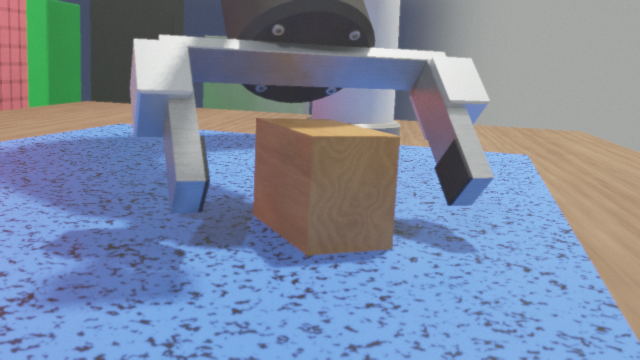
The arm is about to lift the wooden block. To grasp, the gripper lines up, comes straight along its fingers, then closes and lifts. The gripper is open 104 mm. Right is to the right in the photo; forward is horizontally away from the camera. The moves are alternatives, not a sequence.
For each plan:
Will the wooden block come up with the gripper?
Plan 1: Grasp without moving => Yes
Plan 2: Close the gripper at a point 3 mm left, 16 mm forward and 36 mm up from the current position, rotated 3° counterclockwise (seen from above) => No
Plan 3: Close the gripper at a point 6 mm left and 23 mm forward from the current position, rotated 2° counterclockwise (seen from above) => Yes
